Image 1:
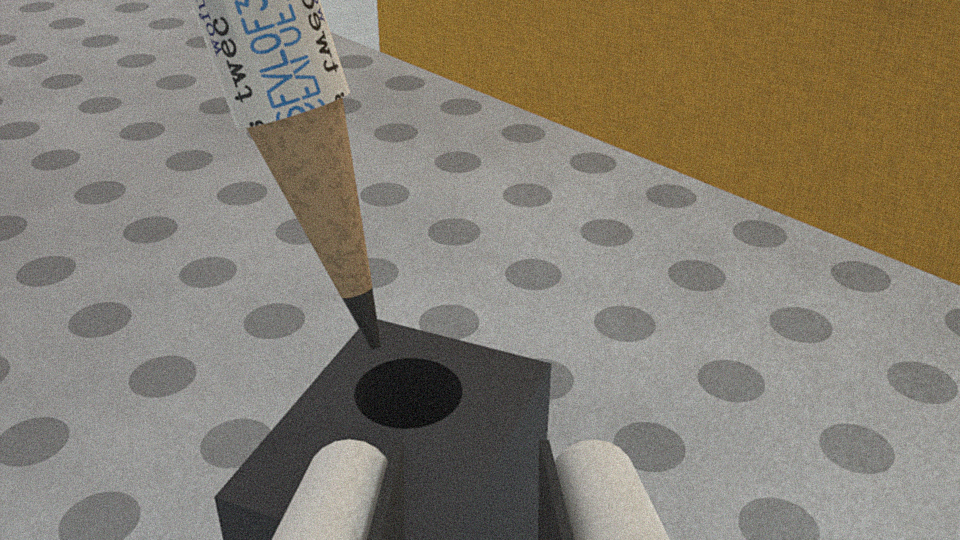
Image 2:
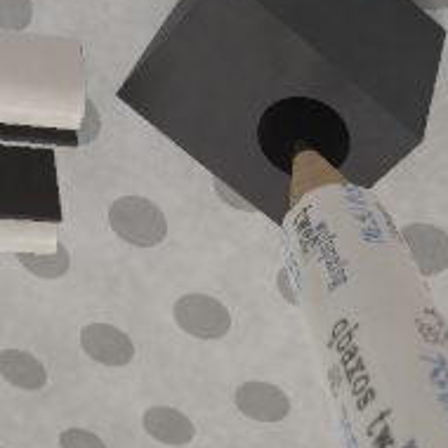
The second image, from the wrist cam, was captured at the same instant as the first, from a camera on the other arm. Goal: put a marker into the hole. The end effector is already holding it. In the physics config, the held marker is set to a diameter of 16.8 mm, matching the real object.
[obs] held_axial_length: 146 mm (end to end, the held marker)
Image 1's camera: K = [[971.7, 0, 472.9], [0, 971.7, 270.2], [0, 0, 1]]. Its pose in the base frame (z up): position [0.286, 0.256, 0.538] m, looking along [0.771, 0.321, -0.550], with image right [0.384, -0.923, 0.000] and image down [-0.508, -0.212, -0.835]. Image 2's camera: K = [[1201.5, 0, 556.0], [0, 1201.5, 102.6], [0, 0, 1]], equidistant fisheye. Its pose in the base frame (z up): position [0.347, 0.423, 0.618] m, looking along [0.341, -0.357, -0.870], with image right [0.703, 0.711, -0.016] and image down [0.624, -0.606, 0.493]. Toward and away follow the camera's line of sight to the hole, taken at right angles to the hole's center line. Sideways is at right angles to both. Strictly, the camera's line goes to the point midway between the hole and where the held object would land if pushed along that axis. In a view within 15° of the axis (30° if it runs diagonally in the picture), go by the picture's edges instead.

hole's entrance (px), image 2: (303, 138)
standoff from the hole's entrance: 0.91 cm
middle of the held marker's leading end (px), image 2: (299, 144)
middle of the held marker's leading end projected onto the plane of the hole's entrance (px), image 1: (379, 392)
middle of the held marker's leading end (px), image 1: (375, 347)
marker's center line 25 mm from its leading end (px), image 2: (323, 202)
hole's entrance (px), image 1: (408, 391)
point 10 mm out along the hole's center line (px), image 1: (406, 341)
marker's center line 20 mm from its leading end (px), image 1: (334, 226)
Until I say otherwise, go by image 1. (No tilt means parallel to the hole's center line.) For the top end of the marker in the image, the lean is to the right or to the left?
left
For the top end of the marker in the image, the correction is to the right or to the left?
right
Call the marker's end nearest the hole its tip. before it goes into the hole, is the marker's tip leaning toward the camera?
yes
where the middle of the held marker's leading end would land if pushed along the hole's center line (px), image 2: (310, 117)
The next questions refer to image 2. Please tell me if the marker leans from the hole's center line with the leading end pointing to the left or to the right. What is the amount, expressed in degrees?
15° left
